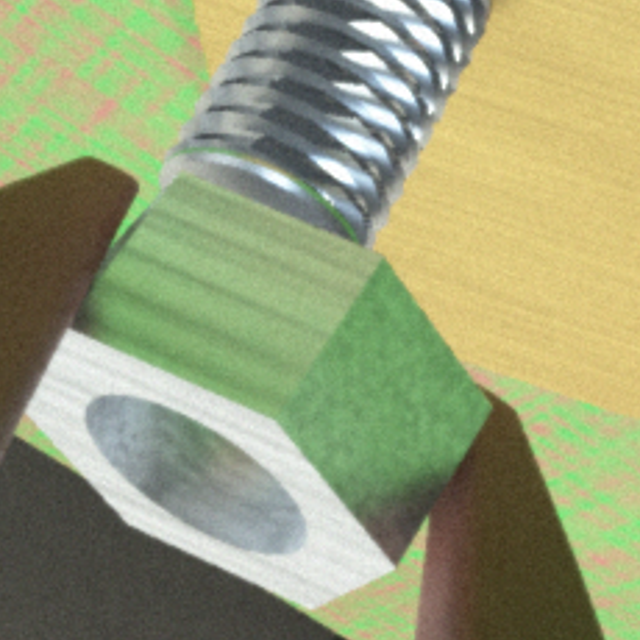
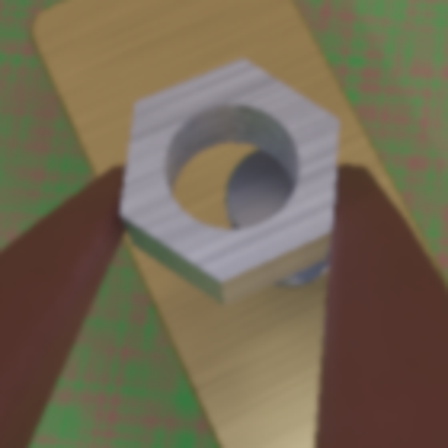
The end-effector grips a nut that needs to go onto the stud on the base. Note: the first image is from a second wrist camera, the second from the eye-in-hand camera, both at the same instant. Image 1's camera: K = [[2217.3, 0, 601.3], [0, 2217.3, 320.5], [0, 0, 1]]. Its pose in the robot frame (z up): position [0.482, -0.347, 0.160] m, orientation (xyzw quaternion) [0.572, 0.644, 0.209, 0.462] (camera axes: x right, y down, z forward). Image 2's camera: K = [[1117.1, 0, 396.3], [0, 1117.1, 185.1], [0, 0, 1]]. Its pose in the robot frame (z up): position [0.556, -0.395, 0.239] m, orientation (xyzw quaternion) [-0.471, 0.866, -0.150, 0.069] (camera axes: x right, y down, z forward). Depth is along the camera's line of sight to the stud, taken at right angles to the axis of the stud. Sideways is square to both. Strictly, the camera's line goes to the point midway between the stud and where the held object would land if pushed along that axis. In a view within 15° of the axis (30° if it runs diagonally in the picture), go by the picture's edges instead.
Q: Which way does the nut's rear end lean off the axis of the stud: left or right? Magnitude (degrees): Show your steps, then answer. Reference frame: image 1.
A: Leading end at [301, 320]
10 mm back along its center line: [224, 434]
If it were straight, that would be at [237, 441]
The difference has a component of 14.6 px left
At about 15.31 px/mm, that's 14.6 / 15.31 = 1.0 mm
Its rear end leans asin(1.0 / 10) = 6° that way, so its leading end points right
So: Left, 6°

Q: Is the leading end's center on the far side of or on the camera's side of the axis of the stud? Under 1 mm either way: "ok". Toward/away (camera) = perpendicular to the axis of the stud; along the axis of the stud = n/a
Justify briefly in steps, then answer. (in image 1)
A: Image 1: leading end at [301, 320], stud at [256, 228]
Image 2: leading end at [234, 200], stud at [278, 193]
Let g be the gap along the axis, d the offset away from image 1's camera, and s the offset to the right in image 1
s ≈ 5.7 mm
In image 1 it looks 4.0 mm out along the axis: 0.89 g + 0.46 d - 0.01 s = 4.0
In image 2 it looks 0.4 mm out along the axis: 0.33 g + 0.94 d + 0.13 s = 0.4
Solving: g = 5.8 mm, d = -2.4 mm
So: Camera's side
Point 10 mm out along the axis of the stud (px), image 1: [192, 343]
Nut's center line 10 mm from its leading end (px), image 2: [233, 175]
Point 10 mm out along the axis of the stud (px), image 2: [272, 169]
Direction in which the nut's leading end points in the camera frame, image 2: [-0.12, 0.33, 0.94]
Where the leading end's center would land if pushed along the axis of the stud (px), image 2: [239, 213]
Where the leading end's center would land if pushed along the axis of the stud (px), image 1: [336, 253]
